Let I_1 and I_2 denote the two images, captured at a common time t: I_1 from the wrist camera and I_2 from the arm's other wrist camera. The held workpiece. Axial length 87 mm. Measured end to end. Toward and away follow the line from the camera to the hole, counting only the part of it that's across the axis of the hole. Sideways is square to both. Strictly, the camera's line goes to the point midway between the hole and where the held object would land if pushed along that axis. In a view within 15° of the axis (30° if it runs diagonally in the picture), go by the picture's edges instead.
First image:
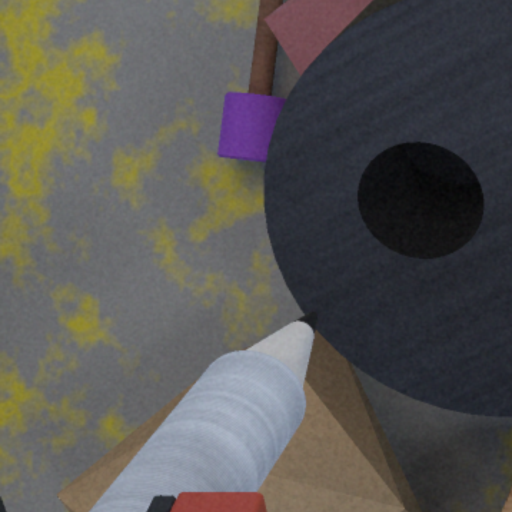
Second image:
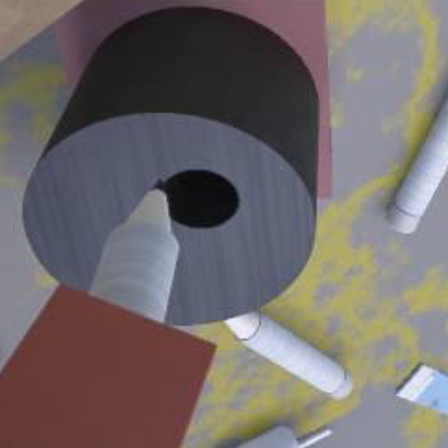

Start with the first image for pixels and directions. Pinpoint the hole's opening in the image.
(420, 201)
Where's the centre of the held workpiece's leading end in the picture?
(313, 315)
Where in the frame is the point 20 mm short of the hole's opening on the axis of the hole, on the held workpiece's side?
(388, 264)
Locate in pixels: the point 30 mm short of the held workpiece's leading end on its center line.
(218, 445)
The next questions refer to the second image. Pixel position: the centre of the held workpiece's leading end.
(160, 182)
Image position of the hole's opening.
(199, 199)
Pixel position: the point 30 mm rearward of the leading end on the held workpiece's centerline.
(132, 285)
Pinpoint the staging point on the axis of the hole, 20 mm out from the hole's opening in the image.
(185, 262)
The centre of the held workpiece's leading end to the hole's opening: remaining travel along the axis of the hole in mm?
13.2 mm
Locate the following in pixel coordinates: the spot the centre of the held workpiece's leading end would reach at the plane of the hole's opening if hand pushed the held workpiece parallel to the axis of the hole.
(171, 143)
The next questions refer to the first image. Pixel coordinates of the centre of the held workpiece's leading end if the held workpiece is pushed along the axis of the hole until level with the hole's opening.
(339, 271)
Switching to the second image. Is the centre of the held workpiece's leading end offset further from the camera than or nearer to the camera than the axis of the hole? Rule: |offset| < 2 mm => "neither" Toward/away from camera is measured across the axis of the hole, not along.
nearer
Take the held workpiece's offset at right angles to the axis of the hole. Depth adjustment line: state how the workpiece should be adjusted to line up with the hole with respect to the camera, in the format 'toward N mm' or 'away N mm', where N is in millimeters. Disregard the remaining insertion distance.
away 13.5 mm
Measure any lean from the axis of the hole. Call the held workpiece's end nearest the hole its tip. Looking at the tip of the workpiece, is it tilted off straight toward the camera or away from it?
Away
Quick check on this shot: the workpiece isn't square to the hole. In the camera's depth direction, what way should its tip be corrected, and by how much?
Toward the camera, 3°
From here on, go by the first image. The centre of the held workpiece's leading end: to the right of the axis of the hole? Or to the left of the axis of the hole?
left
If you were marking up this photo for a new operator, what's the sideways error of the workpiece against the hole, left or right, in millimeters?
Left, 5.0 mm
